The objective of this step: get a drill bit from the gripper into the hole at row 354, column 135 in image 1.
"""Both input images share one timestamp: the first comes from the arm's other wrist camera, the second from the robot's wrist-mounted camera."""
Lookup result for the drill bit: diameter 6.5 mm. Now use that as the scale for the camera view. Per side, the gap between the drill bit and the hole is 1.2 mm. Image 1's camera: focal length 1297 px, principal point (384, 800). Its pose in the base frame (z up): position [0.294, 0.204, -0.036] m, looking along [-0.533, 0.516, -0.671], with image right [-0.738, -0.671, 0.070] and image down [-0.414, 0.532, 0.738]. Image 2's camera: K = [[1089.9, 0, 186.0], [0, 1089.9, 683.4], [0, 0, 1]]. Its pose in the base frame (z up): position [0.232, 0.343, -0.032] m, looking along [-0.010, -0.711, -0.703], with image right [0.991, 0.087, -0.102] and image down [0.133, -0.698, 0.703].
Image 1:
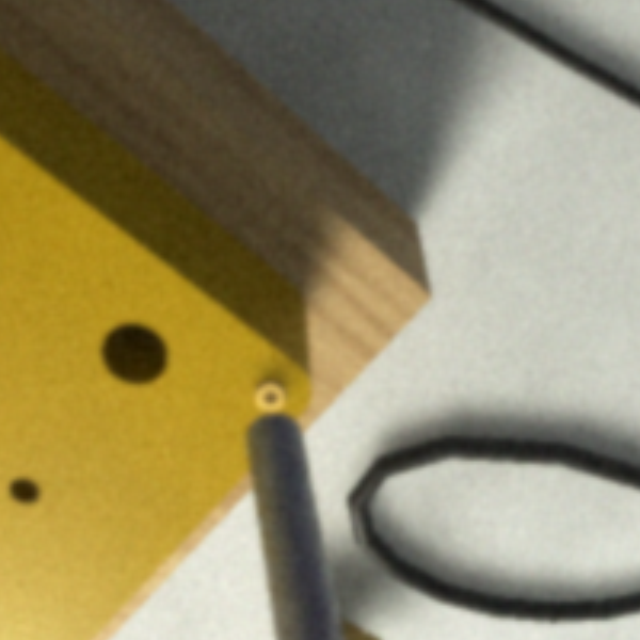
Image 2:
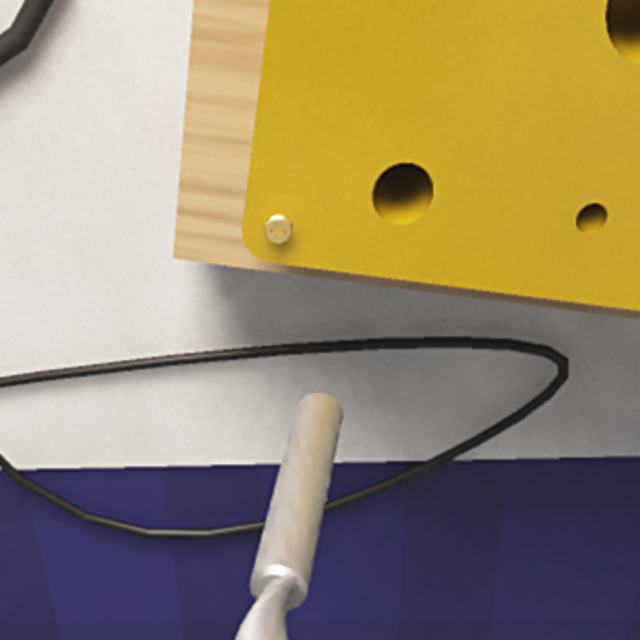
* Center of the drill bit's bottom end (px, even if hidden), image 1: (273, 434)
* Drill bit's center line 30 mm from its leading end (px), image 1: (305, 617)
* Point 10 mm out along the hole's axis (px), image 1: (130, 394)
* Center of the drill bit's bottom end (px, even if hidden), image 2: (319, 411)
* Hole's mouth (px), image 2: (402, 194)
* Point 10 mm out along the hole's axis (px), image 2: (405, 221)
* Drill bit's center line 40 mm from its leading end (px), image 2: (275, 601)
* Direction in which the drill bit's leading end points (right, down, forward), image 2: [0.21, -0.70, 0.69]
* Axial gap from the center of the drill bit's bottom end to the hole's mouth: 32 mm
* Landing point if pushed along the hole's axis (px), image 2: (322, 302)
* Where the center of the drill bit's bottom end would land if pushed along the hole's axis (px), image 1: (270, 295)

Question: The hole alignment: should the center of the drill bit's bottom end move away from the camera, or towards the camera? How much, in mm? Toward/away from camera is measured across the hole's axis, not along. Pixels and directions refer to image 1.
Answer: Away, 10 mm

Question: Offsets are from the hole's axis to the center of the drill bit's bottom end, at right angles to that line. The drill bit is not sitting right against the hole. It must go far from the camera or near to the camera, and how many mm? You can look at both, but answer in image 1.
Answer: Far from the camera, by 10 mm.

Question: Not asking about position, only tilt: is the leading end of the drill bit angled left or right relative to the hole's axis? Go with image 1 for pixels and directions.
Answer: Left

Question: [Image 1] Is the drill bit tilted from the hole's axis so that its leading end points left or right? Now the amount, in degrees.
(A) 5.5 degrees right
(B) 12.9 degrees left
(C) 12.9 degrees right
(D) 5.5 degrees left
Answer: D

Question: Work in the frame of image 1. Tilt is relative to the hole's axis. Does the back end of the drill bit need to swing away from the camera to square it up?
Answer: No

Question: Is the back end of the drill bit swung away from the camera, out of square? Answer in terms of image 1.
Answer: Yes
